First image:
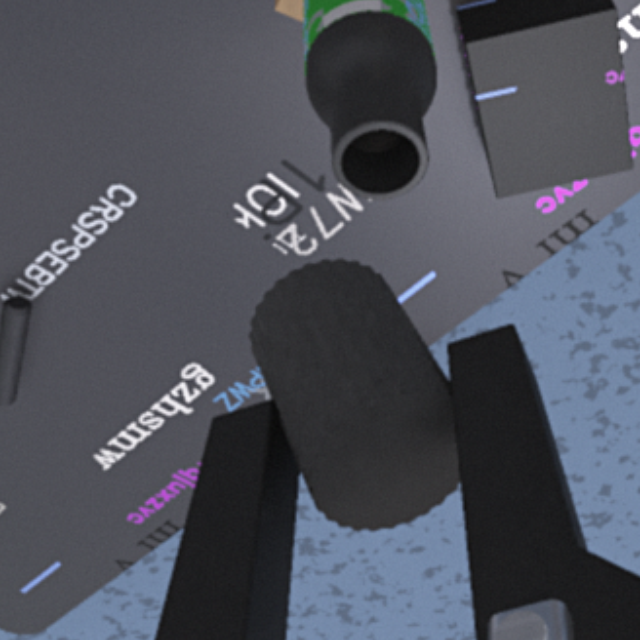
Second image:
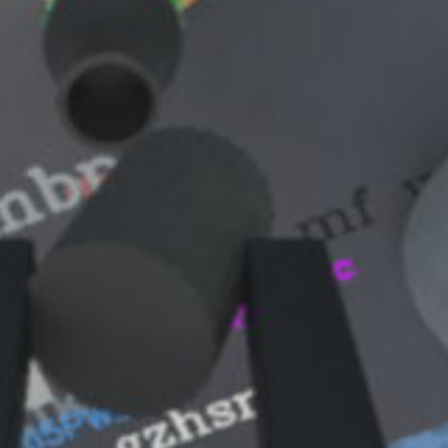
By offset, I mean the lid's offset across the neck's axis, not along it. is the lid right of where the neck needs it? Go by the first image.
no

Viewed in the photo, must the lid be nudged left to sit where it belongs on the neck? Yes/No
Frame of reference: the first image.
No

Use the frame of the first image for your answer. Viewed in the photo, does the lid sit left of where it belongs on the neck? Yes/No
Yes

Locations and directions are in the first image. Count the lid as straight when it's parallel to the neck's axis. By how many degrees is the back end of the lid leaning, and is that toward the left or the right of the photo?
16°, toward the right.

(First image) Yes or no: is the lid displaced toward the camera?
No

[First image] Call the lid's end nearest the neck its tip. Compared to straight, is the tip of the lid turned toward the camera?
No

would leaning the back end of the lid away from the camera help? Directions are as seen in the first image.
yes

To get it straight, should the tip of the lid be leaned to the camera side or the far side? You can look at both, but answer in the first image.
Lean it 6° to the camera side.
